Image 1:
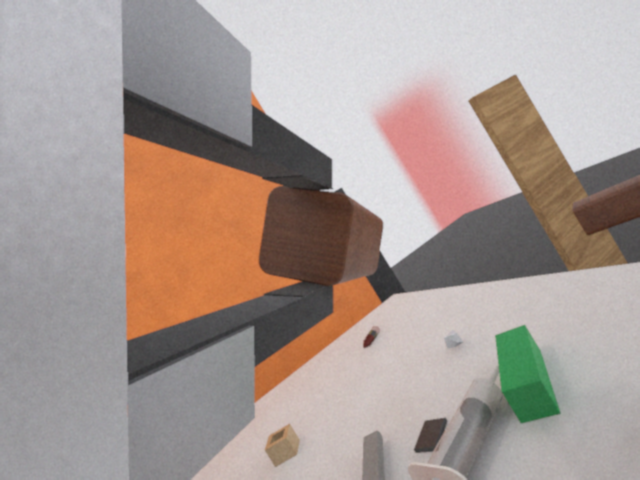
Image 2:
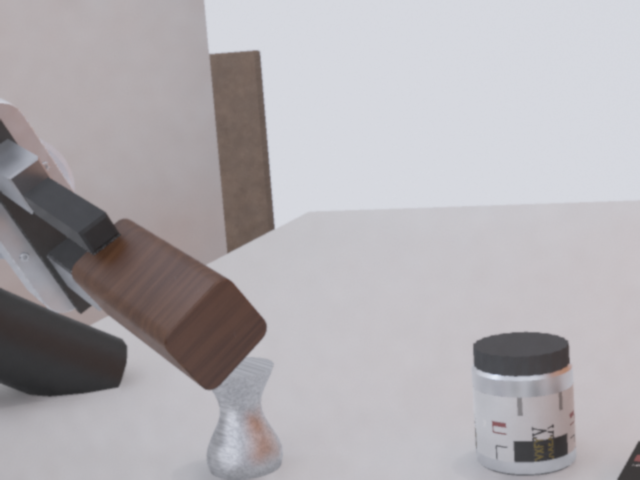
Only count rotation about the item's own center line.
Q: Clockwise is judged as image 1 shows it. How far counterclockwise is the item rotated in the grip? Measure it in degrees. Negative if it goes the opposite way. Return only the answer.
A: -9
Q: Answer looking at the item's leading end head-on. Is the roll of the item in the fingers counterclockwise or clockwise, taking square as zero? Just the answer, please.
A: counterclockwise
